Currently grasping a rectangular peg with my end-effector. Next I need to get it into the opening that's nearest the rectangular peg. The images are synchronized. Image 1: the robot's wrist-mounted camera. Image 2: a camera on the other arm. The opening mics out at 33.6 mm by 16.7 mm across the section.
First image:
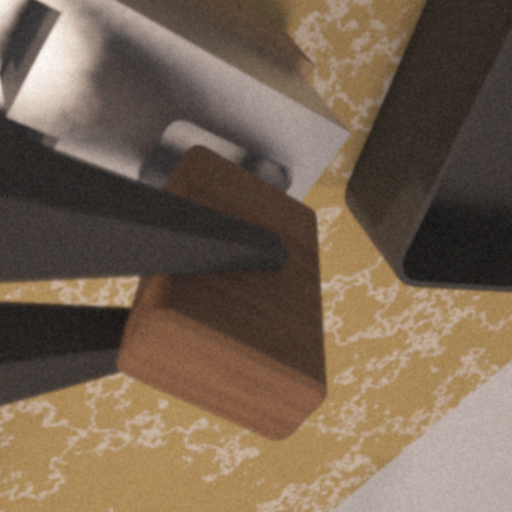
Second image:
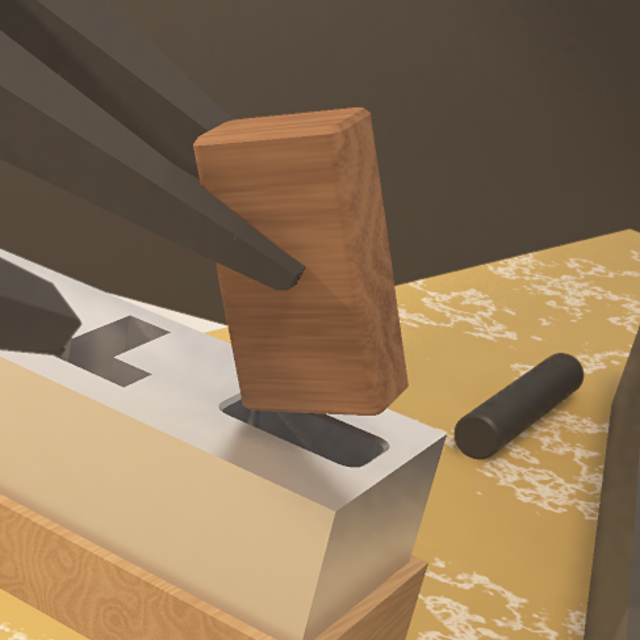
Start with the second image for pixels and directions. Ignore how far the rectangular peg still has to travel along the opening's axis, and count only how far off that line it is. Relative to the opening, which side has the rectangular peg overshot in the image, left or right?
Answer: Right
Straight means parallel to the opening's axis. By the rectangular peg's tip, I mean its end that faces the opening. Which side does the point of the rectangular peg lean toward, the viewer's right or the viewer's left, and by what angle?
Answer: The viewer's right, 21.0°
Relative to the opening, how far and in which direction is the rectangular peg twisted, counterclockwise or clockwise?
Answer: It's twisted 2.5° counterclockwise.
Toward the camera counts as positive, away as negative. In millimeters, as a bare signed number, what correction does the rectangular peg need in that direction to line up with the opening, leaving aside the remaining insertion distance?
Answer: -1.5
